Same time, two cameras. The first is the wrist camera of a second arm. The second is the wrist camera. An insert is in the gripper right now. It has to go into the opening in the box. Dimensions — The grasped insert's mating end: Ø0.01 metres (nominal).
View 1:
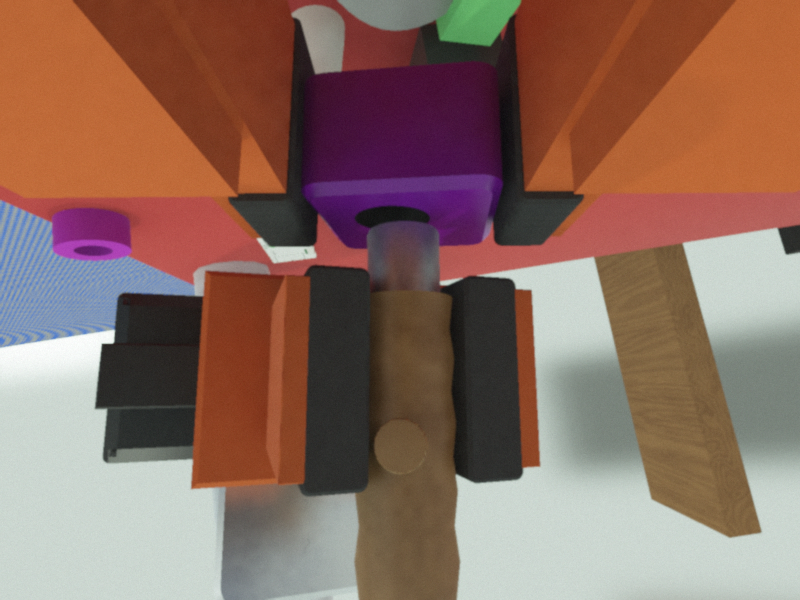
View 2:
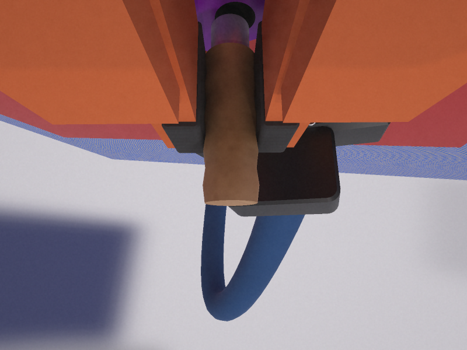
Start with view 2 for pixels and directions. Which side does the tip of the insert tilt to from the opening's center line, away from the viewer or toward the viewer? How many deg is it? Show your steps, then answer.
If it were straight, the insert would be seen about 49° from end-on
It's seen about 50° from end-on
Its tail end leans 50 - 49 = 1° away from the viewer, so its tip points toward the viewer
Answer: Toward, 1 degree

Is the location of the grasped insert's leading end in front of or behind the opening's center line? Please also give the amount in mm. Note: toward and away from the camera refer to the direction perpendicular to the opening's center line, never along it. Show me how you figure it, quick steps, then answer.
View 2: tip at (230, 27), opening at (235, 18)
View 1: tip at (403, 232), opening at (392, 219)
Let g be the gap along the axis, d the offset away from view 2's camera, and s the offset to the right in view 2
s ≈ -1.3 mm
In view 2 it looks 2.1 mm out along the axis: 0.74 g + 0.67 d + 0.01 s = 2.1
In view 1 it looks 1.9 mm out along the axis: 0.95 g - 0.31 d - 0.09 s = 1.9
Solving: g = 2.1 mm, d = 0.8 mm
Answer: Behind, 0.8 mm

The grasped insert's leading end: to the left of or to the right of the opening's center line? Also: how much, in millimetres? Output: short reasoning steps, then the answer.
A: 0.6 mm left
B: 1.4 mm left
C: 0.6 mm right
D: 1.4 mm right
Tip at (230, 27), opening at (235, 18)
Gap along the axis ≈ 2.1 mm
Pushed straight in, it lands at (230, 20)
Its miss has a component of 5.1 px to the left
Scale that way ≈ 3.77 px/mm
Offset = 5.1 / 3.77 = 1.4 mm
Answer: B
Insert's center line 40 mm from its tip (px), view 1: (406, 538)
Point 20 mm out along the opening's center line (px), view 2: (235, 87)
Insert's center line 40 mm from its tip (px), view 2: (230, 175)
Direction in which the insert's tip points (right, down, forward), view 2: [-0.01, -0.98, 0.21]
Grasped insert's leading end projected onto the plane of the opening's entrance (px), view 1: (403, 218)
